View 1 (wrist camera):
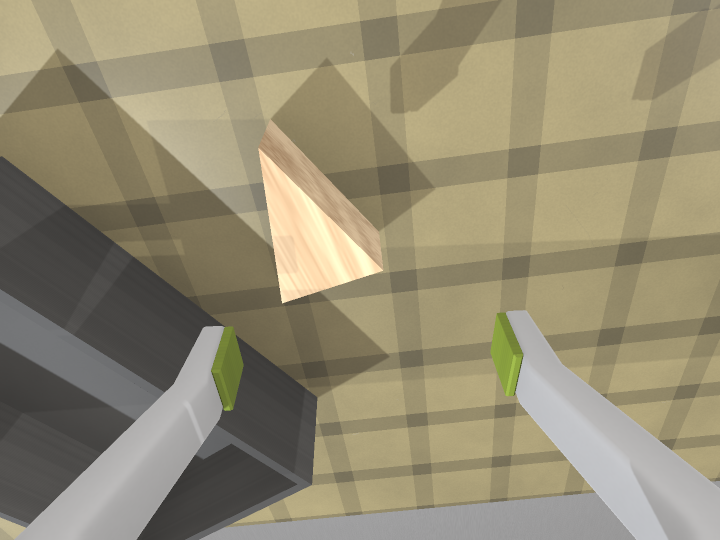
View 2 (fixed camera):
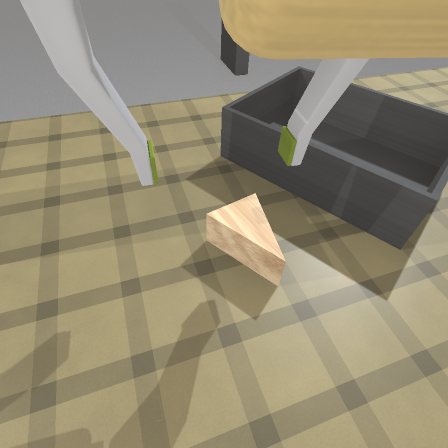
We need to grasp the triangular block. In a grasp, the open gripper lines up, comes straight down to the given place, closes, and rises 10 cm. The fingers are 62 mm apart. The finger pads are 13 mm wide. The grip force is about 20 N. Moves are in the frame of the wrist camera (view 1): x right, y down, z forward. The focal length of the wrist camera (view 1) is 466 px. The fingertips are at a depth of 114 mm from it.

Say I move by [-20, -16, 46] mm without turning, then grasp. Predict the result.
It's held firmly, and lifts cleanly.
